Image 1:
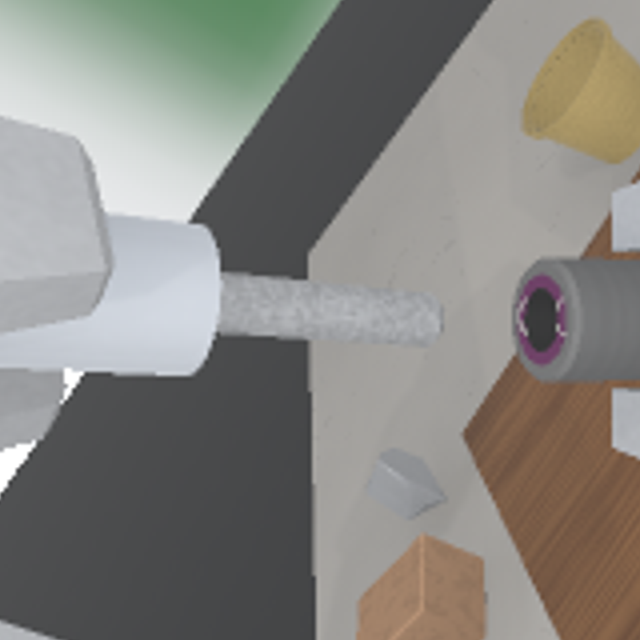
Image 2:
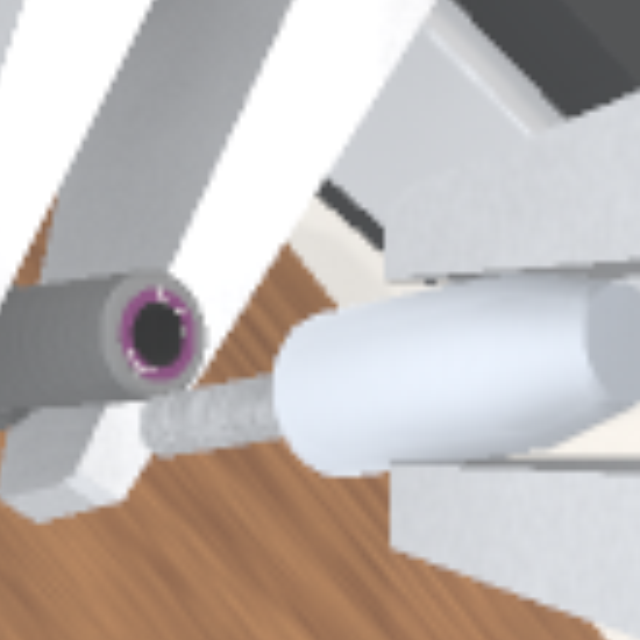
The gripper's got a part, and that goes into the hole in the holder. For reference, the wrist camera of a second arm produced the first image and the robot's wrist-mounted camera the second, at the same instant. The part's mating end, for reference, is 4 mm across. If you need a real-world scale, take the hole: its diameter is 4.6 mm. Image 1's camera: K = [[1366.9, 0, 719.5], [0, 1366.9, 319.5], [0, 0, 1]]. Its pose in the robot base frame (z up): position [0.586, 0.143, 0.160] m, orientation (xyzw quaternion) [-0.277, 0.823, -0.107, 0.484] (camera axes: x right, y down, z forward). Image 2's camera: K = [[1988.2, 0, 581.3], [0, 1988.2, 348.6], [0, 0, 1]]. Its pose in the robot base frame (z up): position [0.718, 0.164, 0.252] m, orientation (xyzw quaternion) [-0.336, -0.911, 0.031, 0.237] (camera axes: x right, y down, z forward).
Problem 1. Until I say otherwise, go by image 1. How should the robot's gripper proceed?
Swing the part's tail end 4° toward the bottom of the picture and 2° further from the camera, pivoting on its tip. Shift the part 7.5 mm nearer to the camera. Then slide it straight in.
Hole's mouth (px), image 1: (541, 320)
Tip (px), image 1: (434, 320)
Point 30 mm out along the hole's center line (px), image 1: (96, 320)
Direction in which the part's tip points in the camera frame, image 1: [0.74, 0.08, 0.67]
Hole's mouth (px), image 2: (158, 334)
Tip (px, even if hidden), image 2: (158, 427)
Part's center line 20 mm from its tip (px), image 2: (360, 390)
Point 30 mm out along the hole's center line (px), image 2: (480, 301)
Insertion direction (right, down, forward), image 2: [-0.77, 0.06, 0.64]
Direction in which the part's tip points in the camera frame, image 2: [-0.74, 0.13, 0.66]
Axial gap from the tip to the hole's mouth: 4.5 mm
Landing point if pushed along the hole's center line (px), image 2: (115, 429)
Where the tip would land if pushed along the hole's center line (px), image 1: (488, 320)

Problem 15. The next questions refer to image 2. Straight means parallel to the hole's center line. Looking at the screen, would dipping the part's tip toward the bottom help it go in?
No
